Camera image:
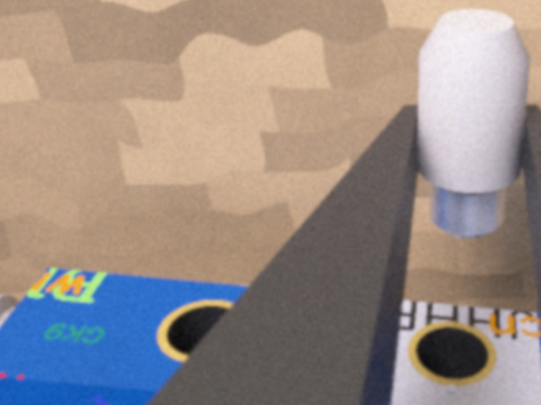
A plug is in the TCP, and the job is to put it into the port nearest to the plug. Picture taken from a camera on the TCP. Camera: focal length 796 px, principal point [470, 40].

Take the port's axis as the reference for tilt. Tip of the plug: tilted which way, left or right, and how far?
3.7° to the right

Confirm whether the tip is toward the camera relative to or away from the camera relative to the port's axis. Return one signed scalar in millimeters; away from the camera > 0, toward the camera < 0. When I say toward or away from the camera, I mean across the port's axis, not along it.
6
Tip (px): [466, 223]
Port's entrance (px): [452, 352]
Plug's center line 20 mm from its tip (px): [470, 139]
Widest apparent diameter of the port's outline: 74 px
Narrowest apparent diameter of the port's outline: 52 px
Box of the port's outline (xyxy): [415, 326, 488, 379]
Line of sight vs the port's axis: 48.6 degrees
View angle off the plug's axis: 56.7 degrees
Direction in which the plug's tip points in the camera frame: [-0.04, 0.94, 0.35]
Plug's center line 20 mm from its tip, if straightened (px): [477, 139]
